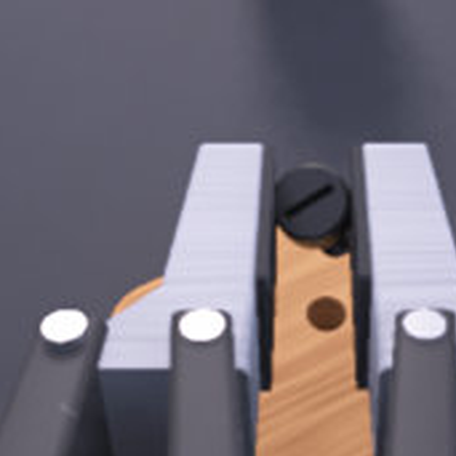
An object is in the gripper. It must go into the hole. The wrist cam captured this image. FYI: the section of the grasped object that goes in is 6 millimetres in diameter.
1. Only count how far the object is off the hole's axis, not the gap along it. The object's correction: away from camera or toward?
Toward the camera.
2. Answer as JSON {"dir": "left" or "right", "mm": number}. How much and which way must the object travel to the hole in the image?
{"dir": "left", "mm": 1}
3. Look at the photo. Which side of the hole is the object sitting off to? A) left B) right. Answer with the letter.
B
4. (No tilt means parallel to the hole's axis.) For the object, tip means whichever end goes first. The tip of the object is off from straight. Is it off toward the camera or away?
away
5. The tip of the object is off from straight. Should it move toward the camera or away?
toward
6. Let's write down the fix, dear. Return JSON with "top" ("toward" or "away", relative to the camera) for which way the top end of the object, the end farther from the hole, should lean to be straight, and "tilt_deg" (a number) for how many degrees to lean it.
{"top": "away", "tilt_deg": 21}
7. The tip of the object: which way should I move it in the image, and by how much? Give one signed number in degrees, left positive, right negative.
10°
